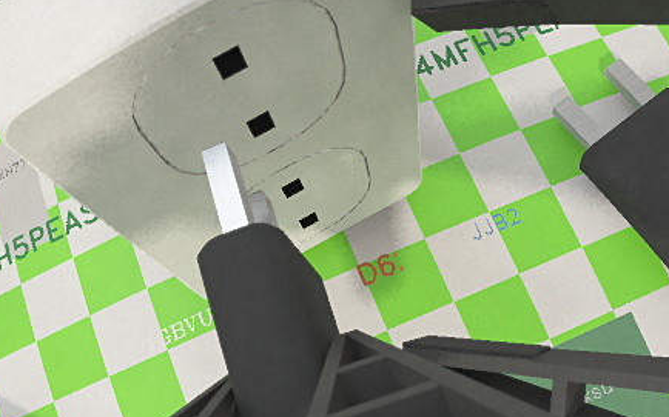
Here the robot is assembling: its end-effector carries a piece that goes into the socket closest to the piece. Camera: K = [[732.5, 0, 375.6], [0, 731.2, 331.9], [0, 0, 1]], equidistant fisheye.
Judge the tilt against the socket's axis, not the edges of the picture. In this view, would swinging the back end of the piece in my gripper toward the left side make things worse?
Yes
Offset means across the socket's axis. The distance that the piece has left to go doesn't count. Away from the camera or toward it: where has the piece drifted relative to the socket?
Away from it
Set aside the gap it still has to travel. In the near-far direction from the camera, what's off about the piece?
It's too far from the camera.
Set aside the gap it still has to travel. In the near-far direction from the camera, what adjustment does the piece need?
Move it nearer the camera.
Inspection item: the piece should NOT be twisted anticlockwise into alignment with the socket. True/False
True
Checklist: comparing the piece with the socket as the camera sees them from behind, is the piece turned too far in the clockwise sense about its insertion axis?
No
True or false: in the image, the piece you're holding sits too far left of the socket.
True
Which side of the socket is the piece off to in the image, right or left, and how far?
Left, 7.8 mm
